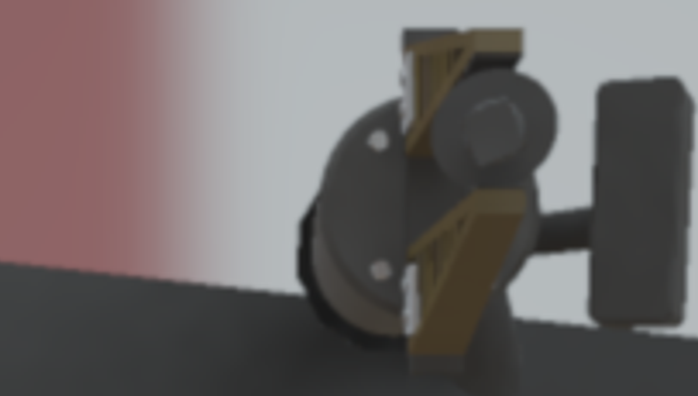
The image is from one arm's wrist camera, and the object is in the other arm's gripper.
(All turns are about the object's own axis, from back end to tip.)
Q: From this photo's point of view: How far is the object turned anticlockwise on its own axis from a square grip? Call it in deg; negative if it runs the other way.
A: 21.2

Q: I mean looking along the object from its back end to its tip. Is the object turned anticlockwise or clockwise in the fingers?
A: clockwise

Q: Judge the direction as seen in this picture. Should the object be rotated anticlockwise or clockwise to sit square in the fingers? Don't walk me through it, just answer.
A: clockwise

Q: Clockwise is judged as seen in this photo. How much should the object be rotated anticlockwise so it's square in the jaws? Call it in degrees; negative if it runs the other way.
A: -21.2
